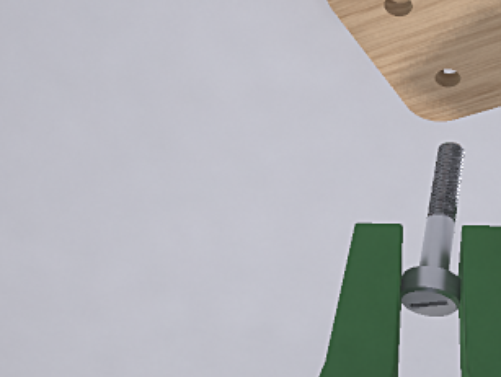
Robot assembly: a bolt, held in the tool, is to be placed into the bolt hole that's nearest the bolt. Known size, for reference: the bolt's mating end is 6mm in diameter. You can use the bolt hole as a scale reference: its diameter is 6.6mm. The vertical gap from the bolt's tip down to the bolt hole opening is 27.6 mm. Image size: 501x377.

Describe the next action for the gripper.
Swing the bolt's tail end 6° right, pivoting on its leading end. Shift the bolt 1.3 mm left and 6.5 mm farther from the camera. Then guide it straight in.

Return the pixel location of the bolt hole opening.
x=447, y=78

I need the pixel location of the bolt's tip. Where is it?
x=451, y=149

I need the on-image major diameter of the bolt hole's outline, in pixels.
26

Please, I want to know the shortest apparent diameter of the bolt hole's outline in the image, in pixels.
18

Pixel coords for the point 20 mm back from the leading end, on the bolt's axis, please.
x=439, y=229

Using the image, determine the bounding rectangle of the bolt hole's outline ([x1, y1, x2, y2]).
[434, 69, 460, 87]

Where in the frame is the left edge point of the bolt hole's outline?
x=434, y=77

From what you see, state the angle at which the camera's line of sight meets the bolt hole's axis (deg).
46

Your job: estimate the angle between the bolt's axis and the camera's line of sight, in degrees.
53

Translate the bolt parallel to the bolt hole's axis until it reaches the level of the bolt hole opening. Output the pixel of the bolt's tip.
x=453, y=60
